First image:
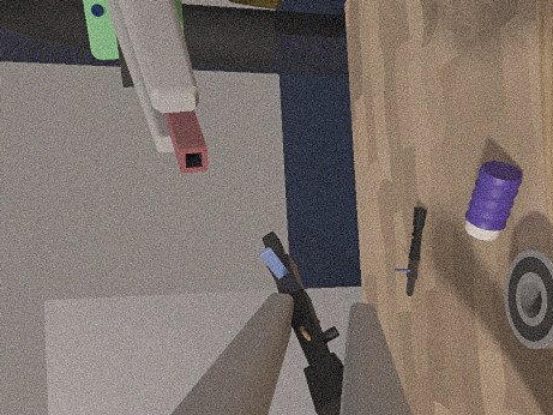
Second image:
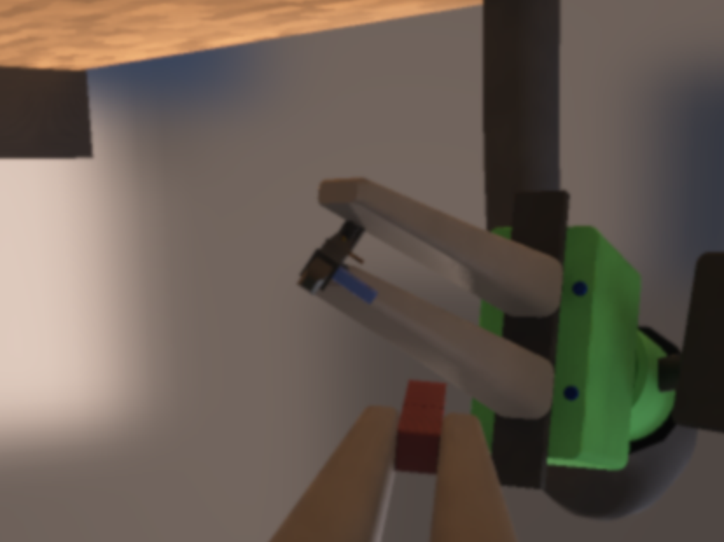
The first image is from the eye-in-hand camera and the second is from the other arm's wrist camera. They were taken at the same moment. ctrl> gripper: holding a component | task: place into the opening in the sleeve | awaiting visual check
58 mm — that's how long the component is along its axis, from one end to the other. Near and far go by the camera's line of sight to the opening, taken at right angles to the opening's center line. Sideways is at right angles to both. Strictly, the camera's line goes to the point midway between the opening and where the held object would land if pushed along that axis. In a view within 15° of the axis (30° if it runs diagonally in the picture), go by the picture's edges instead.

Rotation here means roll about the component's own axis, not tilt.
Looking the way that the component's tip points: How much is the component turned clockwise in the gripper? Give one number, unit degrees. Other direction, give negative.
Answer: -30

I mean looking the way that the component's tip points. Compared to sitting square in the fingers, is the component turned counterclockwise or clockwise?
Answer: Counterclockwise

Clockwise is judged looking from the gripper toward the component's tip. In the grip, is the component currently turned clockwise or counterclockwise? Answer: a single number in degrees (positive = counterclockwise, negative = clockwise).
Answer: 30
